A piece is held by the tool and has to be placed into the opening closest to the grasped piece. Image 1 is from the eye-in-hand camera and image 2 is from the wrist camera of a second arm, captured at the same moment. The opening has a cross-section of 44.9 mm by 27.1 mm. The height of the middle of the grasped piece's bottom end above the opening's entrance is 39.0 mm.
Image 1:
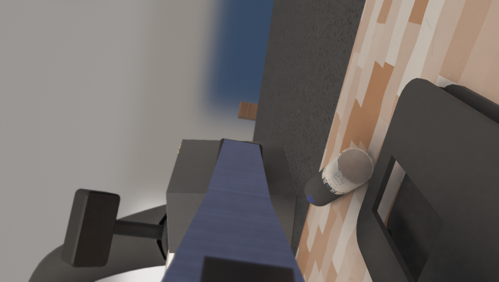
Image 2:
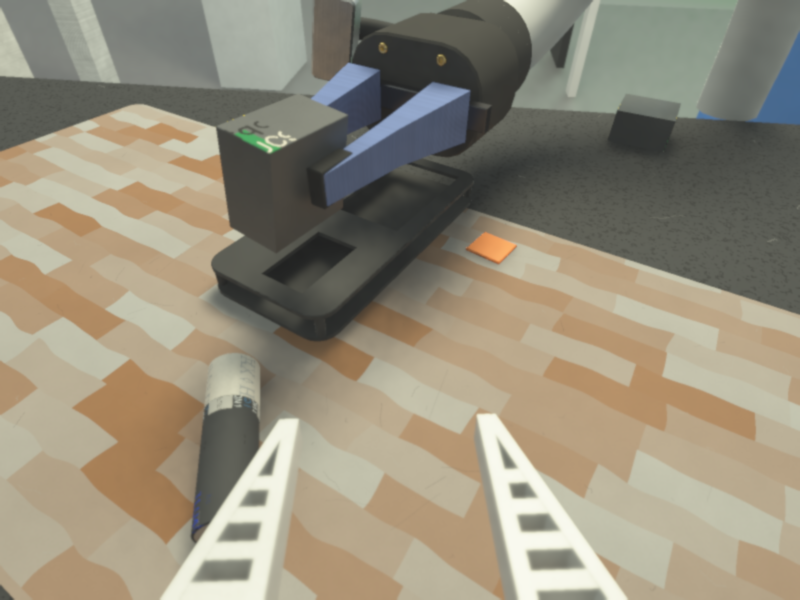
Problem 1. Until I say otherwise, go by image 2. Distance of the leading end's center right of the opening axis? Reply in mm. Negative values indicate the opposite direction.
-7.2

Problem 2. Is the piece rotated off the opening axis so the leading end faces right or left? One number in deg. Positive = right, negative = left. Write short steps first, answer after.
Leading end at (288, 217)
30 mm back along its center line: (286, 155)
If it were straight, that would be at (278, 153)
The difference has a component of 8.1 px right
At about 2.58 px/mm, that's 8.1 / 2.58 = 3.1 mm
Its rear end leans asin(3.1 / 30) = 6° that way, so its leading end points left
Final answer: -6

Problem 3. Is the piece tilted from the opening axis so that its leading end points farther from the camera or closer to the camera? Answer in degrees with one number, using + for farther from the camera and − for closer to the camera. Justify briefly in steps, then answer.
Leading end at (288, 217)
30 mm back along its center line: (286, 155)
If it were straight, that would be at (278, 153)
The difference has a component of 2.4 px closer to the camera
At about 1.13 px/mm, that's 2.4 / 1.13 = 2.1 mm
Its rear end leans asin(2.1 / 30) = 4° that way, so its leading end points farther from the camera
Final answer: +4

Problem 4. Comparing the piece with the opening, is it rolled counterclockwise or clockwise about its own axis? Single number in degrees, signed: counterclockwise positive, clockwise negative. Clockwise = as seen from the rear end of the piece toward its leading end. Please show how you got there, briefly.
Across its leading end, its midline runs from (267, 205) to (311, 229)
Matched to the opening, that would run from (267, 205) to (311, 229)
So it's rolled about 0°
Final answer: 0

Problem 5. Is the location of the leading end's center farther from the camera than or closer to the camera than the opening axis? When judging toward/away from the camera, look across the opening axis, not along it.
Closer
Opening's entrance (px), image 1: (401, 215)
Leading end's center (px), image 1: (286, 193)
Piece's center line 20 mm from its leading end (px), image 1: (237, 192)
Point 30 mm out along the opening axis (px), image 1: (321, 203)
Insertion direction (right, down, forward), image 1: [0.98, 0.15, 0.09]
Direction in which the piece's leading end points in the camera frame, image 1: [1.00, 0.03, 0.06]
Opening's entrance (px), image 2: (310, 260)
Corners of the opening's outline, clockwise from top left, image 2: (261, 273), (318, 231), (357, 247), (302, 293)
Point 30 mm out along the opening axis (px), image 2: (304, 210)
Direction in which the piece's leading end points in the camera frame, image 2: [-0.13, 0.70, 0.70]
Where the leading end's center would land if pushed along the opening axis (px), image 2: (300, 284)
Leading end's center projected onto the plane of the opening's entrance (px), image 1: (378, 206)

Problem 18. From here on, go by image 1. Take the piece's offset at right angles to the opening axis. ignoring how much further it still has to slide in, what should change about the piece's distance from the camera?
make it closer

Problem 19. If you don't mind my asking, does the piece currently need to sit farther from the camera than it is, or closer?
closer
